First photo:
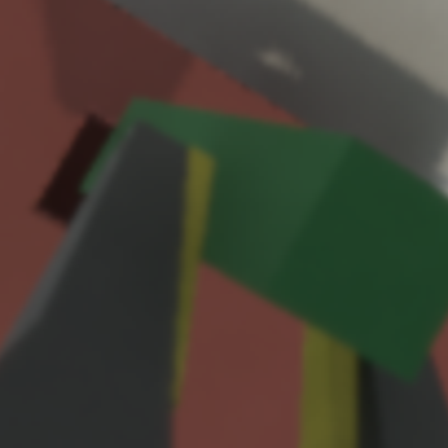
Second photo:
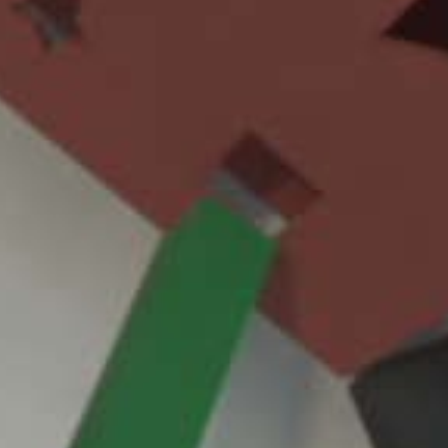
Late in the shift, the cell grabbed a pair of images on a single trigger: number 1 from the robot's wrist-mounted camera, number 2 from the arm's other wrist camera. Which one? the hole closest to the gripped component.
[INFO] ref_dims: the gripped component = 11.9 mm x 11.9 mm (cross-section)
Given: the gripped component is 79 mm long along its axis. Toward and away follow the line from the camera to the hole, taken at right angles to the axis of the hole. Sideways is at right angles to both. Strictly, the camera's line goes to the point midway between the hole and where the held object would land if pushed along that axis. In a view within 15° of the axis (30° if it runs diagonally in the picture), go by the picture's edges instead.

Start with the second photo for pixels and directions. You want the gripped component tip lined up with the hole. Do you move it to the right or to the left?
Right
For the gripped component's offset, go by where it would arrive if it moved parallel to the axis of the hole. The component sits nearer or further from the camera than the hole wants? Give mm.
Further, 3.8 mm.
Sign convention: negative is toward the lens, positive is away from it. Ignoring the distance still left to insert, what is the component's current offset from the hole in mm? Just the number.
3.8
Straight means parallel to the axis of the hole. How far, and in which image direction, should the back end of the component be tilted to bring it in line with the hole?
5.5° to the left
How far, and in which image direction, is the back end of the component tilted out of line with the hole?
5.5° to the right
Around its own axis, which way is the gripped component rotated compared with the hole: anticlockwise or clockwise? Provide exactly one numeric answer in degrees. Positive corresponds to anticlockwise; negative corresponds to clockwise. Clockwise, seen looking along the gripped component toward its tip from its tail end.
0.0
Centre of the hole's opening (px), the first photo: (110, 187)
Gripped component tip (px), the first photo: (152, 169)
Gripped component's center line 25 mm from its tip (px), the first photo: (200, 188)
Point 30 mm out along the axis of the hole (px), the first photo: (184, 227)
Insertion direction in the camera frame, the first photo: [-0.36, -0.16, 0.92]
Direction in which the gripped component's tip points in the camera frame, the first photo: [-0.28, -0.11, 0.95]
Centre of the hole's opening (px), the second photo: (258, 192)
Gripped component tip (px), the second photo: (217, 239)
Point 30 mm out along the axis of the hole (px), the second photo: (175, 342)
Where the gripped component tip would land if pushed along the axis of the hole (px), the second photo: (237, 203)
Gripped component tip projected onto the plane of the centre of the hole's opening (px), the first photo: (134, 160)
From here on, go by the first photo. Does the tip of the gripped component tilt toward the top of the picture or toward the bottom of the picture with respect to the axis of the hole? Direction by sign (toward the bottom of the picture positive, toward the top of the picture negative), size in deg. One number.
0.4
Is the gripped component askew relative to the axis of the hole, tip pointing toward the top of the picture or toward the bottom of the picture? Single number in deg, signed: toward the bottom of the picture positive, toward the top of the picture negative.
0.4
